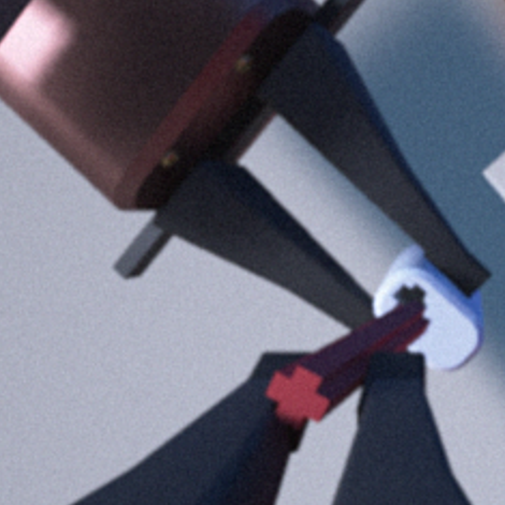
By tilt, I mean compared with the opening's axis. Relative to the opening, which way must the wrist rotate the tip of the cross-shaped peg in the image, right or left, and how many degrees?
Left, 8 degrees
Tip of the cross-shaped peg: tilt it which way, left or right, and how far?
8° to the left
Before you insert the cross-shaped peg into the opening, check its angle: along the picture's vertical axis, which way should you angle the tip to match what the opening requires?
Up
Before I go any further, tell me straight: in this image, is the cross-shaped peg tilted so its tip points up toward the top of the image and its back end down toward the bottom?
No
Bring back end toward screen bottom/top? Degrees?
Toward screen bottom, 6°
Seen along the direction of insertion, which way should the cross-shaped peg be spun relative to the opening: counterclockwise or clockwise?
It should be spun clockwise.
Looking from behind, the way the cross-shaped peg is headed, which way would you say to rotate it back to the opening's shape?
Clockwise.
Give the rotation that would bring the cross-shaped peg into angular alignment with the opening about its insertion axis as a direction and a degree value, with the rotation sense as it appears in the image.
clockwise 16 deg
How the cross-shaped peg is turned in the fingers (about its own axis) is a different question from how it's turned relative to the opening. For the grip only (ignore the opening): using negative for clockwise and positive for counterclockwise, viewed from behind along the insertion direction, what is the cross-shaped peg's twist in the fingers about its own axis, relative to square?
-27°
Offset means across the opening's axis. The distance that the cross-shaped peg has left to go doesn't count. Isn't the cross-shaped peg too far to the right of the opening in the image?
Yes
